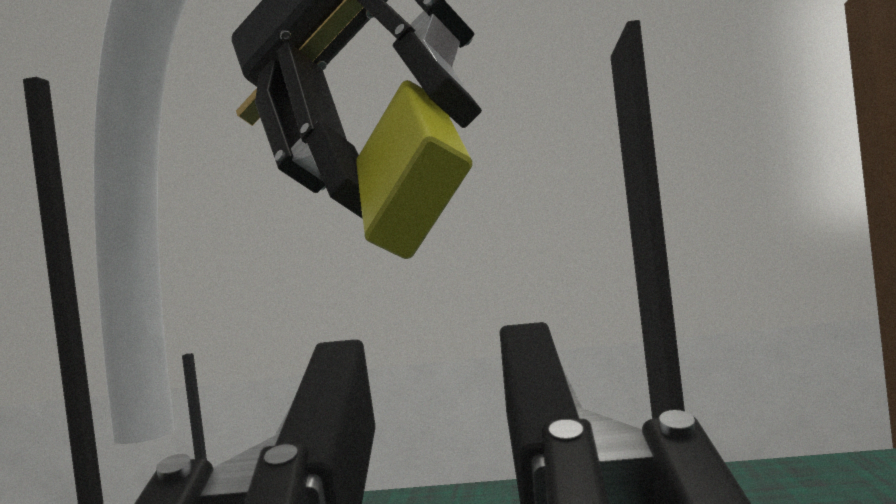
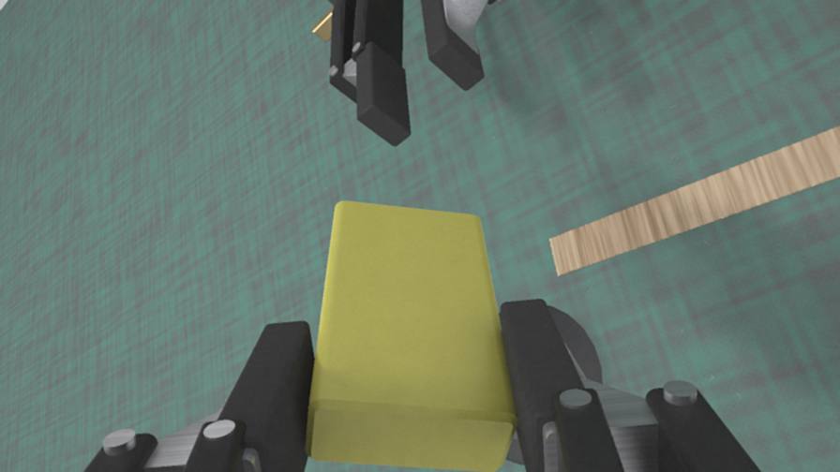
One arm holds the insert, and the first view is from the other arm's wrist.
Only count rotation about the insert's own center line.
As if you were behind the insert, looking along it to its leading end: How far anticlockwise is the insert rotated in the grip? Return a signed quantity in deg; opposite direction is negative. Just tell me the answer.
-14
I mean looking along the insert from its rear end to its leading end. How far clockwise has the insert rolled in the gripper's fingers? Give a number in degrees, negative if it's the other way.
14
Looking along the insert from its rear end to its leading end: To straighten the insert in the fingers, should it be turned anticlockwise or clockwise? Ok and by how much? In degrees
14° anticlockwise
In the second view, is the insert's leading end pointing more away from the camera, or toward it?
Away
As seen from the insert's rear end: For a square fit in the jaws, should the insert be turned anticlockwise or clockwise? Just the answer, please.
Anticlockwise
